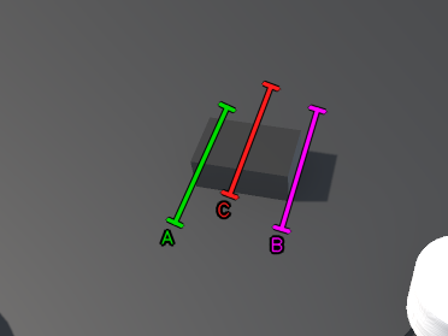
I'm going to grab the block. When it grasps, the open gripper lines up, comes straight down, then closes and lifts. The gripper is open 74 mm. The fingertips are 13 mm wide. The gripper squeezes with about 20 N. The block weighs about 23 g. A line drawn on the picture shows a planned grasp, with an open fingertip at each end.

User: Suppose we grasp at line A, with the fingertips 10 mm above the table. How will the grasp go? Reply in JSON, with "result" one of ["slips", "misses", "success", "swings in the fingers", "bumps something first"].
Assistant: {"result": "success"}
